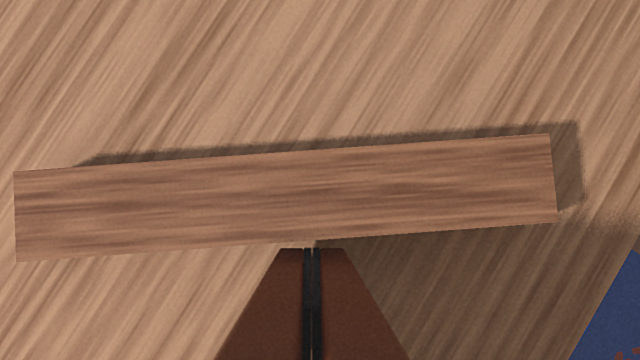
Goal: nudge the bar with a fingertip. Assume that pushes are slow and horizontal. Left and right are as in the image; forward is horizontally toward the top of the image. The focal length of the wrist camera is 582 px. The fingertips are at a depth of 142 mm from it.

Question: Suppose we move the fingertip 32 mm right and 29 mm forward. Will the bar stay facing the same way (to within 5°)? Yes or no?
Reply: No
